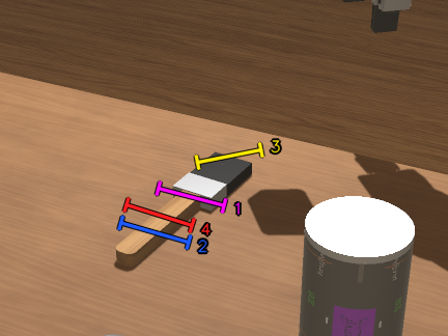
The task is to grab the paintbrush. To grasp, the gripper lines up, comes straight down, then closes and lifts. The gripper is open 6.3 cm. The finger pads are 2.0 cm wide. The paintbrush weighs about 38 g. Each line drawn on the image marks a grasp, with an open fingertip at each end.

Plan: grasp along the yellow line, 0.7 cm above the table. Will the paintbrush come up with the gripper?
No
